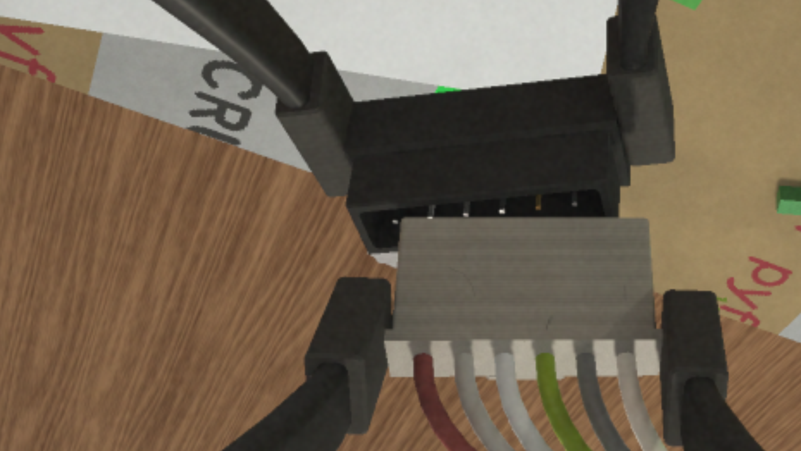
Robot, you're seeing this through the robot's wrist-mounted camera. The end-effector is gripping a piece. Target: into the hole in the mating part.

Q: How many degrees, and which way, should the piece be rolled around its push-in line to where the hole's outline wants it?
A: 11° counterclockwise.
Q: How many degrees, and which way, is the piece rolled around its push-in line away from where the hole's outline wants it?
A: 11° clockwise.
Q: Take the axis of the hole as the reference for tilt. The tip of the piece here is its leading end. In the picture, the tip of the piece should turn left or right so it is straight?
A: right
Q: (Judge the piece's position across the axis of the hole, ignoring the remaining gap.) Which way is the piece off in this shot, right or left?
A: It's off to the right.
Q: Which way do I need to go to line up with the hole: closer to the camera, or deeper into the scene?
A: Deeper into the scene.
